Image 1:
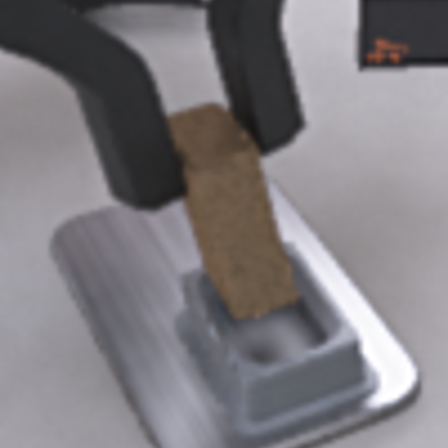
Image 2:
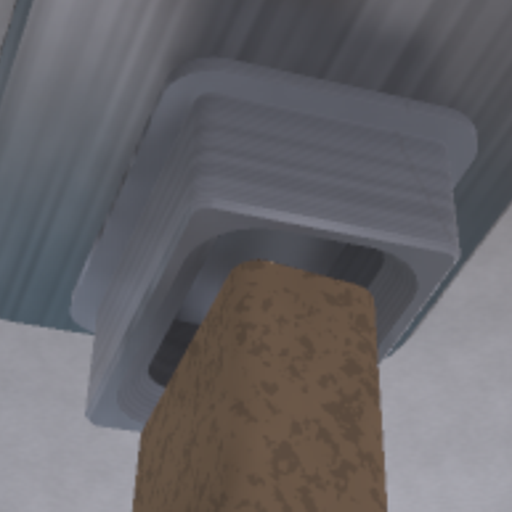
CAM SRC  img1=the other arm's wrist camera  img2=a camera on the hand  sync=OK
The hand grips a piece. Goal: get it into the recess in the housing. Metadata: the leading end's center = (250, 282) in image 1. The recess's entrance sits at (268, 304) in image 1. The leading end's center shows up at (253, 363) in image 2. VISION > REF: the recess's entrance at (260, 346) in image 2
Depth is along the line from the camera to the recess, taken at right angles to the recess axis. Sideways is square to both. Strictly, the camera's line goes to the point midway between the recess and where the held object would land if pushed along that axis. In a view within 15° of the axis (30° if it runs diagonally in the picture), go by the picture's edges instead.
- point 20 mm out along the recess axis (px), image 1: (248, 193)
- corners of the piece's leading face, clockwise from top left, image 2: (247, 255), (368, 287), (258, 458), (147, 433)
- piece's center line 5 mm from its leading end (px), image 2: (251, 434)
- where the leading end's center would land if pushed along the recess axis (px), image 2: (254, 322)
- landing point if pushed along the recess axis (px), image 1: (252, 298)
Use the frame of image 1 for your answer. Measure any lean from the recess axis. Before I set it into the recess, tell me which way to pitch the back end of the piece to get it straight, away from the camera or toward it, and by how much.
Toward the camera by 6.4°
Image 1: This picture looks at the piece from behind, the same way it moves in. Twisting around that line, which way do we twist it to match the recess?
Counterclockwise.
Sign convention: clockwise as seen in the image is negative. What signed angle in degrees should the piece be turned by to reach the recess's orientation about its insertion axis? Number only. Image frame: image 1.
2.8
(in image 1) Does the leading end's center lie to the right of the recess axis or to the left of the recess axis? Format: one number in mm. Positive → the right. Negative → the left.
-1.9
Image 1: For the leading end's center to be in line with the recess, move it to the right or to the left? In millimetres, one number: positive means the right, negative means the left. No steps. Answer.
1.9
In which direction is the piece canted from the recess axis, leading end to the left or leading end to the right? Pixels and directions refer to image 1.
right
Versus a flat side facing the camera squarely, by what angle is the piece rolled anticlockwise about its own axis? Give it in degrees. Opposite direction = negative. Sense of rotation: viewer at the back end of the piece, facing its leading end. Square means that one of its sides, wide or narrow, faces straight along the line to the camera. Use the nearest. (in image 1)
8.1
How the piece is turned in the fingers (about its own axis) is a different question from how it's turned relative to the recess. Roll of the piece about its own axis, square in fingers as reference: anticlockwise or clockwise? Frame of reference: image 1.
clockwise
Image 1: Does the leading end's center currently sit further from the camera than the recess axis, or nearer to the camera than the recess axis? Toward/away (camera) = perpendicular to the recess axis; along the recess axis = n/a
further
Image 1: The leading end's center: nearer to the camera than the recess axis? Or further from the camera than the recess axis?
further
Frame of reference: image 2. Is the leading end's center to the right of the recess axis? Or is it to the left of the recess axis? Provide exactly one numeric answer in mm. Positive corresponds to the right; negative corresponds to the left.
-0.4
